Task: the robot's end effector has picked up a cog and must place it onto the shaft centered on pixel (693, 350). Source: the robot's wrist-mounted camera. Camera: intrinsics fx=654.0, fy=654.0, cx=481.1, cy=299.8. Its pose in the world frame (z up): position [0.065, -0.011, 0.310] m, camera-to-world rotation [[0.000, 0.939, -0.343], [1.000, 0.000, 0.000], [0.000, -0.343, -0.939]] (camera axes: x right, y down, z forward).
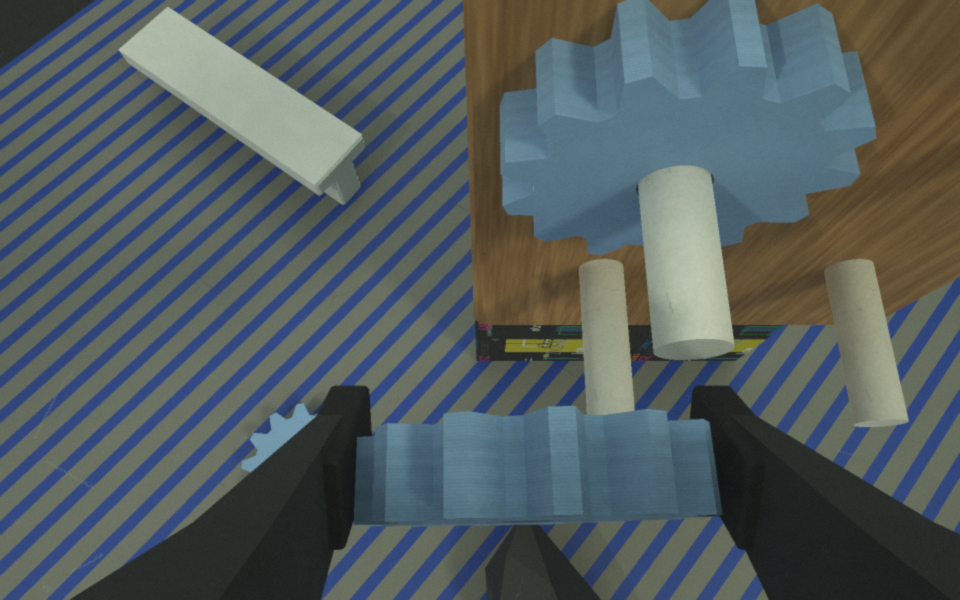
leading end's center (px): (531, 439)
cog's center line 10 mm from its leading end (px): (534, 505)
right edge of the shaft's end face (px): (733, 347)
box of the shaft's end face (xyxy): [653, 338, 734, 359]
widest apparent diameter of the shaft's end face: 81 px
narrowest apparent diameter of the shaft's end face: 20 px
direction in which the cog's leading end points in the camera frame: [-0.02, -0.94, 0.34]
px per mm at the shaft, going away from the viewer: 2.1
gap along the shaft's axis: 10 mm
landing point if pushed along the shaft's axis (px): (529, 376)
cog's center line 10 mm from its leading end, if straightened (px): (533, 505)
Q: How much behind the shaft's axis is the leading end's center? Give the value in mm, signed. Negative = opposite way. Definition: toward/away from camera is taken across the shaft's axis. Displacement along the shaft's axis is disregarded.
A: 11
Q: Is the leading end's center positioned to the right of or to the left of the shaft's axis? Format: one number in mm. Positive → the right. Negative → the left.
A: -24
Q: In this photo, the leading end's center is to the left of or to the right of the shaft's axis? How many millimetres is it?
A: 24 mm left
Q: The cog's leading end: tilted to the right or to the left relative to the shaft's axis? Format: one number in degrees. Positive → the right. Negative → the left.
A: -1.3
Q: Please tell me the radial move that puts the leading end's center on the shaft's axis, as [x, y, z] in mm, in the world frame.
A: [0.0, 21.8, 15.7]
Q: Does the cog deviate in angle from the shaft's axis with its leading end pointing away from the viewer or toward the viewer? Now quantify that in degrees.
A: 0.3° toward
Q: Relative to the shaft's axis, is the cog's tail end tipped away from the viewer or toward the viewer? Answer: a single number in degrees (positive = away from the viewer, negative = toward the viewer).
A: 0.3
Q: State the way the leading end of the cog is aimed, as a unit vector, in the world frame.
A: [-1.00, -0.02, 0.00]
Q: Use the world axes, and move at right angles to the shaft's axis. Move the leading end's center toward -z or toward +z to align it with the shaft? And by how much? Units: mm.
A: 16 mm +z
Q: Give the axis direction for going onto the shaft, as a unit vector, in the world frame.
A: [-1.00, 0.00, 0.00]
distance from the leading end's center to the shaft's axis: 27 mm
